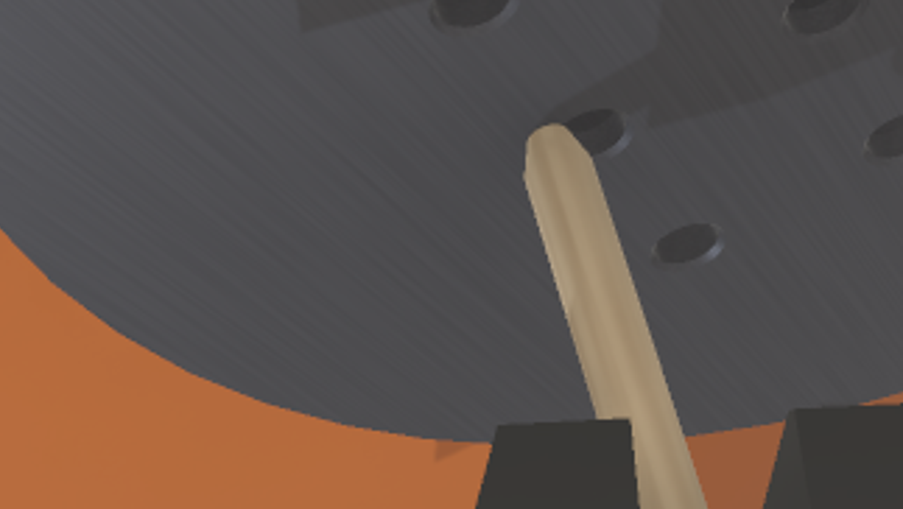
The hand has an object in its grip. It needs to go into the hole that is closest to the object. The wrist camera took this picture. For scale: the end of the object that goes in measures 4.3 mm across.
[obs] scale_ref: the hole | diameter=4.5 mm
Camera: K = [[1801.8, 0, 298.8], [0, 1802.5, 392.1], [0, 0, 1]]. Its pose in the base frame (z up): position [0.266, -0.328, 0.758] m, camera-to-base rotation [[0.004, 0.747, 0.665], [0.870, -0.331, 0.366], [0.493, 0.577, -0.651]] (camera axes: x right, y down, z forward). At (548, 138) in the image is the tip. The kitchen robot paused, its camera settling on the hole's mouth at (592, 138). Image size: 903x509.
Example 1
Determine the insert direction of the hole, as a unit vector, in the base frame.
[-0.25, 0.32, -0.91]
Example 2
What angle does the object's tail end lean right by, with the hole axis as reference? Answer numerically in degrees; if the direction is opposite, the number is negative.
-1
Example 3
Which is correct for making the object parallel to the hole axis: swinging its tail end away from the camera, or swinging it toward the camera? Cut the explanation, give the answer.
Toward
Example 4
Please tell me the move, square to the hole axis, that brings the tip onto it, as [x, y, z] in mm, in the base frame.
[0.6, 2.9, 0.8]
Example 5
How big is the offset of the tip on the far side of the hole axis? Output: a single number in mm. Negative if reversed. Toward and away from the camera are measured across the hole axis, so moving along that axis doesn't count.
-1.7
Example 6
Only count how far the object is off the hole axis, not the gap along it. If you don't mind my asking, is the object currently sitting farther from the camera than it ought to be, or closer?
closer
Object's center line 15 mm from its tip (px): (611, 336)
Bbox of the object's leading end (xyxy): [527, 124, 569, 152]
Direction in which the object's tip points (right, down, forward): [-0.17, -0.84, 0.51]
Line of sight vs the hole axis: 52°
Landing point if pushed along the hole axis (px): (547, 136)
